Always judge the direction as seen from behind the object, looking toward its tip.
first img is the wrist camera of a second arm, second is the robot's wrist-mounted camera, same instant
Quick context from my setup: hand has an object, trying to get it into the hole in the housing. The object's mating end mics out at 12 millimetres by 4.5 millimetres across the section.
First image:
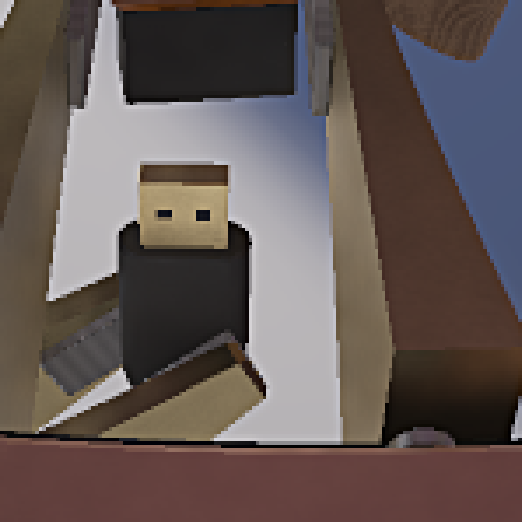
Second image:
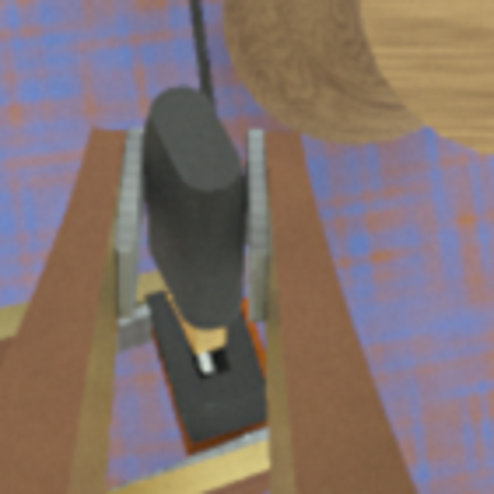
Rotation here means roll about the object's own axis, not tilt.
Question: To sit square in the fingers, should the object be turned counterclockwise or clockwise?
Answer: clockwise

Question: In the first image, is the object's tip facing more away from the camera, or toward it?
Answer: toward
